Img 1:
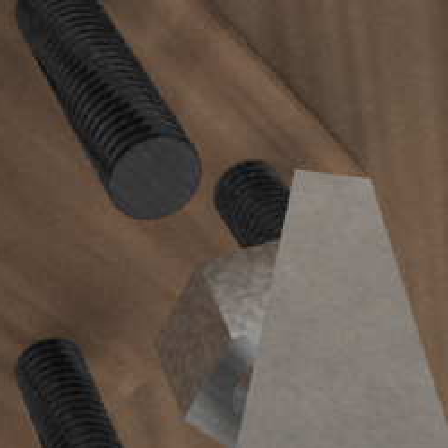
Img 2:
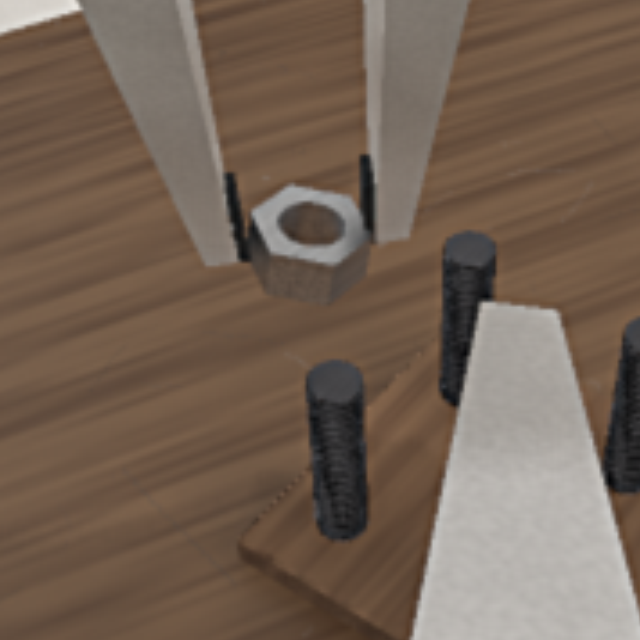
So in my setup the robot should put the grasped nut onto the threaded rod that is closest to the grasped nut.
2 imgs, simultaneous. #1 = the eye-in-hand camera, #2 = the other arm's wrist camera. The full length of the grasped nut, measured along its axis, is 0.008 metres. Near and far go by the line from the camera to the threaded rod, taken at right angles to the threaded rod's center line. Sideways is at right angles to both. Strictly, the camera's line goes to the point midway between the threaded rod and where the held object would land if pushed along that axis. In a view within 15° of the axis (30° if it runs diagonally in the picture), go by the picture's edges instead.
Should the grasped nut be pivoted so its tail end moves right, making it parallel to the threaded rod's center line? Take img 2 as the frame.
No
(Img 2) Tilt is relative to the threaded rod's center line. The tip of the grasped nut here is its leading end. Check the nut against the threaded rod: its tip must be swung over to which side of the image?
Right
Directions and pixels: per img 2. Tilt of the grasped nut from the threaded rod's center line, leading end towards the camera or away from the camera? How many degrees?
Towards, 1 degree
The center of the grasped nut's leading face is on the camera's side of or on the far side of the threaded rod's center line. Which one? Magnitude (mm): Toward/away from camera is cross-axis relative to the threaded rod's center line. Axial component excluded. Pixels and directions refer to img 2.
Camera's side, 0.3 mm
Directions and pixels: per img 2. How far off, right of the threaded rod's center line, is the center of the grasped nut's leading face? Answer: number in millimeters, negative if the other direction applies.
-3.6
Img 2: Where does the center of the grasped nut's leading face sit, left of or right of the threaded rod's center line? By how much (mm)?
Left, 3.6 mm
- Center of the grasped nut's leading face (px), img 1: [257, 308]
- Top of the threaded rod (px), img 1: [157, 180]
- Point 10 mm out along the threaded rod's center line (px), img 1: [190, 237]
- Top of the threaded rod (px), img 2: [334, 380]
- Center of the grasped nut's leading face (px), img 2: [305, 266]
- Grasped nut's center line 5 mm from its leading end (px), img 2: [309, 241]
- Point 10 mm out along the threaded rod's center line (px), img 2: [332, 337]
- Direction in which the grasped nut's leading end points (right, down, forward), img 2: [-0.20, 0.69, 0.69]
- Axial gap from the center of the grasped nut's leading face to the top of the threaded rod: 26.0 mm
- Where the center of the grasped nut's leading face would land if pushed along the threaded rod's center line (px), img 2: [312, 382]
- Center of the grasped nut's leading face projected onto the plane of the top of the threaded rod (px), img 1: [159, 149]
